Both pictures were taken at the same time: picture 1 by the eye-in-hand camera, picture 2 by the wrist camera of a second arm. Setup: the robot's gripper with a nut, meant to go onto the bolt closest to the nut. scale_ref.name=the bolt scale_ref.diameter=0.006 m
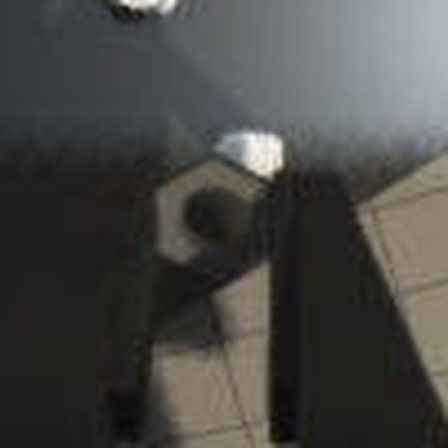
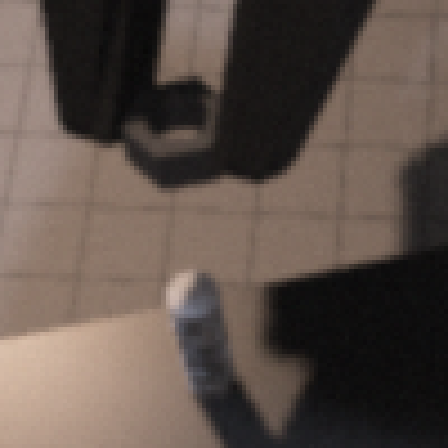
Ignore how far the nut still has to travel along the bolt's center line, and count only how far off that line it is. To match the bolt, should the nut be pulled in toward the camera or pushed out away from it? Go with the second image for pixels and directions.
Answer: Pulled in
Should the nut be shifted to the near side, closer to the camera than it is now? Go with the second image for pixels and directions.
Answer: Yes
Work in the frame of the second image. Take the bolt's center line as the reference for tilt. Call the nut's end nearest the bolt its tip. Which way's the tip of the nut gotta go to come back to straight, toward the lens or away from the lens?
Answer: Away
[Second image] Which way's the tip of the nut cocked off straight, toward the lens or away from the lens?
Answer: Toward
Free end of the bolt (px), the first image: (240, 158)
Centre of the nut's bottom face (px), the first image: (218, 209)
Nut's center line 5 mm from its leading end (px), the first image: (214, 220)
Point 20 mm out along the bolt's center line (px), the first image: (218, 163)
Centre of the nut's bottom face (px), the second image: (183, 152)
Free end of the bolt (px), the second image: (192, 293)
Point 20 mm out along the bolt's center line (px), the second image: (168, 191)
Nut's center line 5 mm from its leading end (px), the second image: (176, 116)
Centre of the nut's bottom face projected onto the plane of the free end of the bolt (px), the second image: (205, 261)
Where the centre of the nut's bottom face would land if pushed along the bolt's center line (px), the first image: (241, 198)
